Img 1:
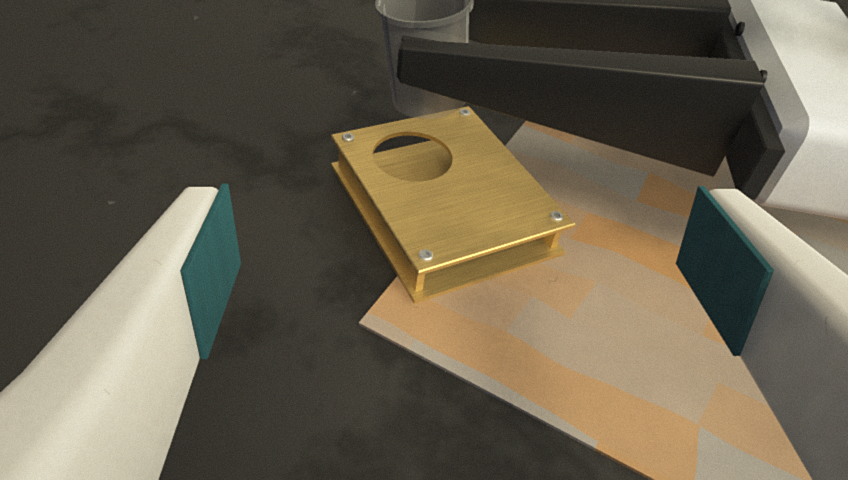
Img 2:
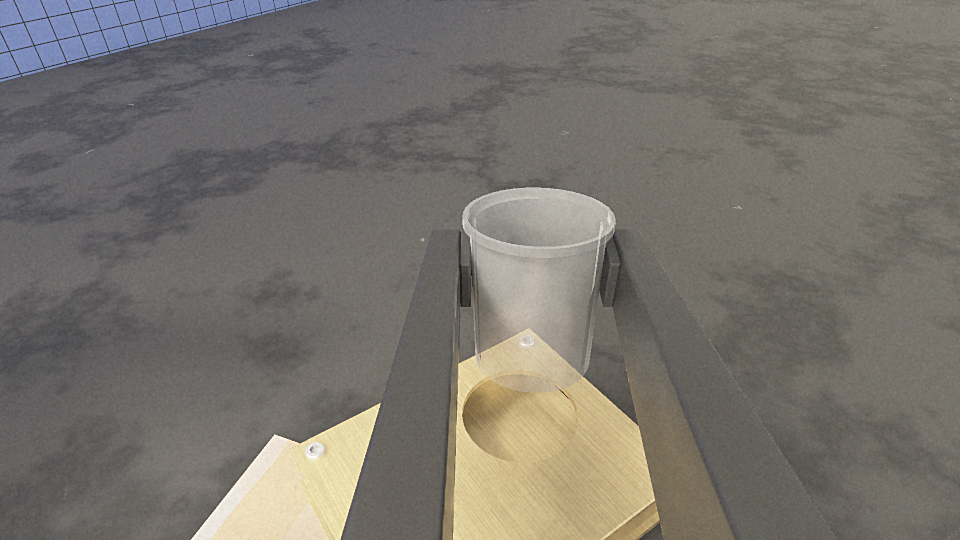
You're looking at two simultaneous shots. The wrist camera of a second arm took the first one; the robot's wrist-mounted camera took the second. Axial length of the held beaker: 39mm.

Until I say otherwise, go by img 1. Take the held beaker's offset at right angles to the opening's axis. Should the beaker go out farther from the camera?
No

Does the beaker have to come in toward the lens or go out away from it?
in

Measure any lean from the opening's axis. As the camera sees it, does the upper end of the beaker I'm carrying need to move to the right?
Yes

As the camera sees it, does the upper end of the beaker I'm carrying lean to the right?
No

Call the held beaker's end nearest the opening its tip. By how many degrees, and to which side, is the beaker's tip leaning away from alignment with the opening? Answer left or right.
9 degrees, right

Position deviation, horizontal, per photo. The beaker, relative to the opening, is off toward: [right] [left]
Right

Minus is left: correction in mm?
-4.1 mm

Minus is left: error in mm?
4.1 mm
